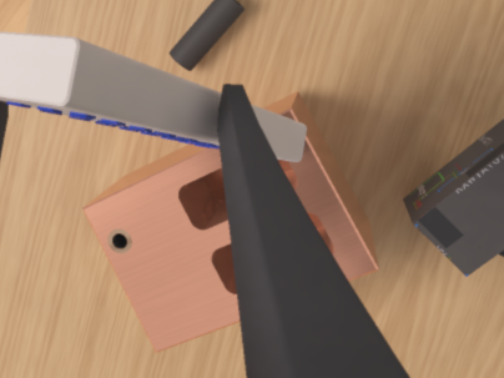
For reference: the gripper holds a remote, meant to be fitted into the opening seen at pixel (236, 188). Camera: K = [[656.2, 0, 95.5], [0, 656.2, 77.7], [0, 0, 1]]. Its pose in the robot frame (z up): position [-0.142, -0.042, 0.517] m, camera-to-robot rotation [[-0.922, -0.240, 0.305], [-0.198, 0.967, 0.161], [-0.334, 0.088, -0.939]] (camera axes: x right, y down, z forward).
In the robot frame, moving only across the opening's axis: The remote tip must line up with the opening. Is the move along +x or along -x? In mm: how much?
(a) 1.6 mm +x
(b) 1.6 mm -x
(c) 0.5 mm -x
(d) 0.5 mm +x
a
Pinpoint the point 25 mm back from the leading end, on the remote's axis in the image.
[222, 126]
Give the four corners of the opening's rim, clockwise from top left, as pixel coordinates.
[173, 189], [277, 141], [302, 188], [196, 233]
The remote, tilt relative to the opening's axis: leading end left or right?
right
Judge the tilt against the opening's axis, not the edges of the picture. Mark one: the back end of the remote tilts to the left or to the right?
left
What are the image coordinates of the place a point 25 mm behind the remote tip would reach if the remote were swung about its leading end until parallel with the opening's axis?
[243, 148]
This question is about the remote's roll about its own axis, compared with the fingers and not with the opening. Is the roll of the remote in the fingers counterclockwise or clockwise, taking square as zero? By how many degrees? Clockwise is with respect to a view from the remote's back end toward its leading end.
10° clockwise
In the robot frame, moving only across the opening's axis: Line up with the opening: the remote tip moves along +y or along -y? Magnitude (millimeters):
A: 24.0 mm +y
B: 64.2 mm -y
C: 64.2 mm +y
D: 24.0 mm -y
A
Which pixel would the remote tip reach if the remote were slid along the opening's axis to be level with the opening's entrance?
[254, 131]
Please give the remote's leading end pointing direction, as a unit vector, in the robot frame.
[-0.35, 0.19, -0.92]
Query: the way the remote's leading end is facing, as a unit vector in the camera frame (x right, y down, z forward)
[0.59, 0.18, 0.79]
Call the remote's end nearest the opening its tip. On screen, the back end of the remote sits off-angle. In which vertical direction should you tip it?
Down
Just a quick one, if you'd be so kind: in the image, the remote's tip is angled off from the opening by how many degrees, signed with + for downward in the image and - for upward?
+15°
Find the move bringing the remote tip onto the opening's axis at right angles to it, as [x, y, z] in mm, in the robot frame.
[1.6, 24.0, 0.0]
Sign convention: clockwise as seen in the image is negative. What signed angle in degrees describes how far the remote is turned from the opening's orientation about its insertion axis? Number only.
-34
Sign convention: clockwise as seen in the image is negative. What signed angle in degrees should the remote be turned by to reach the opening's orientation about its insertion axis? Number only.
34
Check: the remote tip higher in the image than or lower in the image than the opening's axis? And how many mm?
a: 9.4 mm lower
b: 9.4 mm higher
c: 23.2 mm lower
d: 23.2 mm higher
d
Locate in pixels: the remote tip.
[251, 135]
